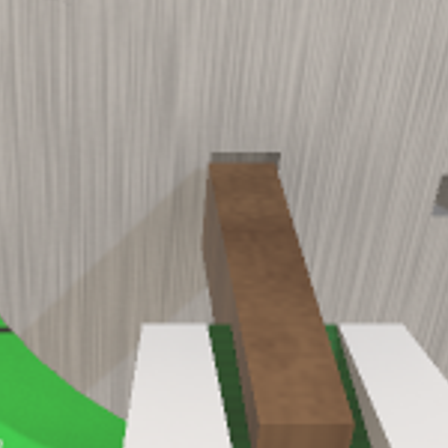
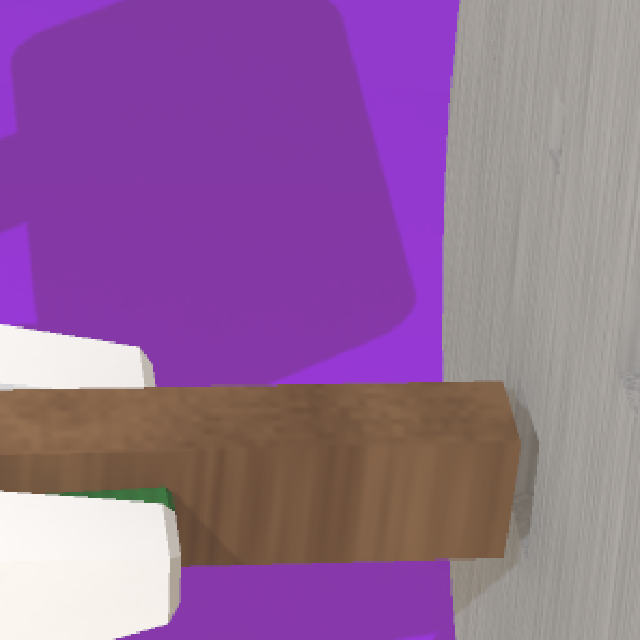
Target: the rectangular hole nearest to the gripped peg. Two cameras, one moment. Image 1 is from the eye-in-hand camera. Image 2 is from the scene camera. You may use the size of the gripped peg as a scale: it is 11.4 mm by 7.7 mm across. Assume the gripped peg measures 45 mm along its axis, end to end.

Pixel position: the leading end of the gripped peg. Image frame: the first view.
(237, 205)

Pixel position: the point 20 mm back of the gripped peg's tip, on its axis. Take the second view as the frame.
(249, 475)

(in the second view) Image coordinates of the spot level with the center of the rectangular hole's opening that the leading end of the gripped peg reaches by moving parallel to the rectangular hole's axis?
(521, 468)

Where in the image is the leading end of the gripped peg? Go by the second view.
(503, 469)

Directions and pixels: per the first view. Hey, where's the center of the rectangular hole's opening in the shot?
(240, 195)

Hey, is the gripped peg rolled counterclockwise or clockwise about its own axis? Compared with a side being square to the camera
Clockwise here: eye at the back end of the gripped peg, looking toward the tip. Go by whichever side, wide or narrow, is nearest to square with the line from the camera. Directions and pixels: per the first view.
Clockwise

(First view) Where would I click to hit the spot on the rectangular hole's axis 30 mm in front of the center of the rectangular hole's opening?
(275, 361)

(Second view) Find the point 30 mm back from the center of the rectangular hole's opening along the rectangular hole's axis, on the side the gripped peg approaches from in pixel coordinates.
(137, 491)

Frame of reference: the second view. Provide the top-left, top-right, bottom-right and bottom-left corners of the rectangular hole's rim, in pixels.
(519, 376), (539, 443), (527, 561), (507, 493)

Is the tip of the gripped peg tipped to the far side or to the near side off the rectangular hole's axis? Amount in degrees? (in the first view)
Far side, 3 deg

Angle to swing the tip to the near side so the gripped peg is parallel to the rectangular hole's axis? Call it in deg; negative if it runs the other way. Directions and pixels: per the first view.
+3

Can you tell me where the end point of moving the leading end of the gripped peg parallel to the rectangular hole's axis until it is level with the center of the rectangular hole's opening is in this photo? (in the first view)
(235, 198)

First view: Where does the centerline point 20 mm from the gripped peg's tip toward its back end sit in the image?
(259, 302)

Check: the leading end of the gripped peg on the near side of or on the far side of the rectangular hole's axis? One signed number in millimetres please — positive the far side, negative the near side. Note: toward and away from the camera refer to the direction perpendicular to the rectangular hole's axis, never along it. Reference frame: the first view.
+0.2

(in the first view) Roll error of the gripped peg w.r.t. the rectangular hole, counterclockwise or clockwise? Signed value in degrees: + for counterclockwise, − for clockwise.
0

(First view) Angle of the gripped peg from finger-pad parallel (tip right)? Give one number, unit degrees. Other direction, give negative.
0

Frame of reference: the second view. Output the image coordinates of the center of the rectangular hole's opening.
(523, 469)

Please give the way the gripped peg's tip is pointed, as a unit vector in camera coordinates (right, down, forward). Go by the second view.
[0.98, 0.01, 0.18]

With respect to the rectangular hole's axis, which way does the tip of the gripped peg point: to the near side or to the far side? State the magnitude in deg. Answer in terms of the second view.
Far side, 2 deg

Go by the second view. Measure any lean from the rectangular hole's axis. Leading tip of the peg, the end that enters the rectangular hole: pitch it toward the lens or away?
Toward the lens
